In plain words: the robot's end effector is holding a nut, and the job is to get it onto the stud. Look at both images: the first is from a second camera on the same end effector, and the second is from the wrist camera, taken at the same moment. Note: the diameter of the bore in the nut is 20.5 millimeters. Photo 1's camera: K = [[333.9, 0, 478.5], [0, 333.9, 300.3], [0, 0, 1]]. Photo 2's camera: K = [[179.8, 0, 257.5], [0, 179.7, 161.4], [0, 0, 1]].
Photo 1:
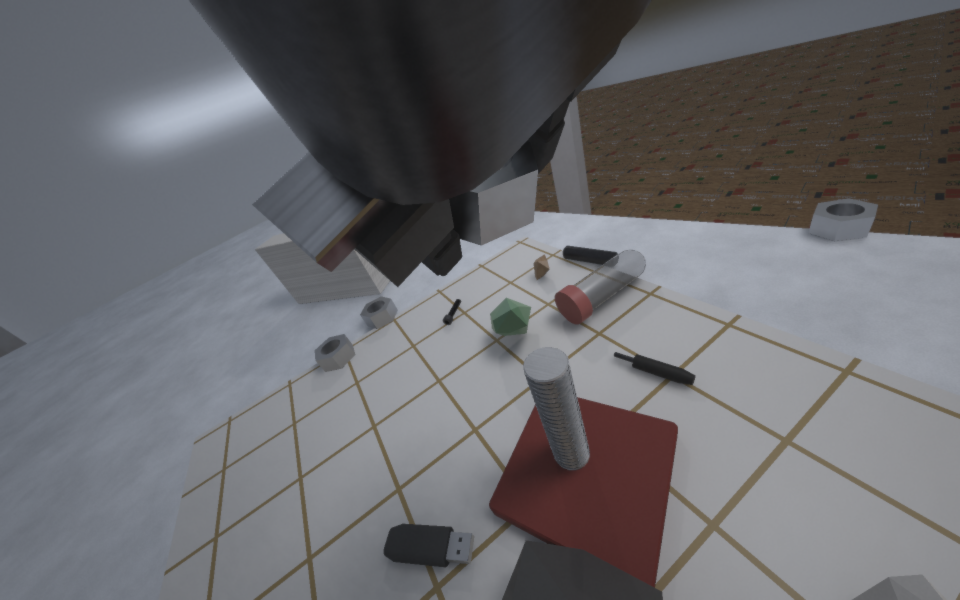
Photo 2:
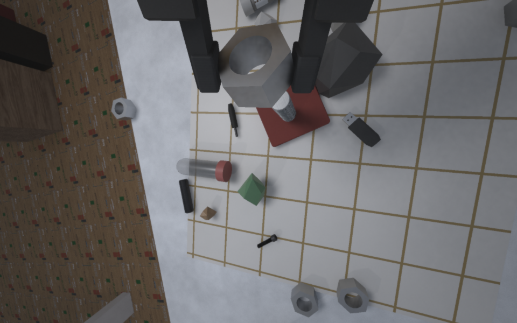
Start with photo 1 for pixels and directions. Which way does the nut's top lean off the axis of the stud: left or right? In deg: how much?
13 degrees right
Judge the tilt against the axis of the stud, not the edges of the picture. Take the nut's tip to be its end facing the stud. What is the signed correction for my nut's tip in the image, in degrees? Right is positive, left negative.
13°
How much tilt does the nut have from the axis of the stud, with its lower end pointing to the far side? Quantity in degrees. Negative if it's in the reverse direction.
15
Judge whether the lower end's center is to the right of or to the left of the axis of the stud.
left
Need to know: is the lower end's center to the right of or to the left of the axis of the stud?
left
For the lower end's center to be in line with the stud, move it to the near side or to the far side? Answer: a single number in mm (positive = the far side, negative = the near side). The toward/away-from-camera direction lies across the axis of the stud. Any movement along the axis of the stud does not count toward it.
-5.8
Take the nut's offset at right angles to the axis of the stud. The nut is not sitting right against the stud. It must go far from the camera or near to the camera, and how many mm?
Near to the camera, by 5.8 mm.
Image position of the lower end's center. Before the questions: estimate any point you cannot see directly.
(479, 208)
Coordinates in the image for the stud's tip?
(545, 362)
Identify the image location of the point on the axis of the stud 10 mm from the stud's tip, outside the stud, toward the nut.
(540, 346)
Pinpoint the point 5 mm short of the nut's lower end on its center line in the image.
(478, 194)
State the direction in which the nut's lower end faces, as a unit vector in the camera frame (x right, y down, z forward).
[0.05, 0.64, 0.76]
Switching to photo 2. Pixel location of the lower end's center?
(261, 80)
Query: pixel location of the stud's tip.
(279, 99)
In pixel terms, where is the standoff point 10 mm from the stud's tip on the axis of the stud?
(277, 96)
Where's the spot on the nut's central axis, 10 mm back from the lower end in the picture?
(254, 66)
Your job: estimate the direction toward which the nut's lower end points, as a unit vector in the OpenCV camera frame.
[0.32, 0.26, 0.91]
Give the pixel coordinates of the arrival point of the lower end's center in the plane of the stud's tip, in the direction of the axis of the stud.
(281, 108)
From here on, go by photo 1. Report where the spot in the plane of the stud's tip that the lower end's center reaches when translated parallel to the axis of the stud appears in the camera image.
(528, 357)
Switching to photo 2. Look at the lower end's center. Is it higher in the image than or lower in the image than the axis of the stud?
lower
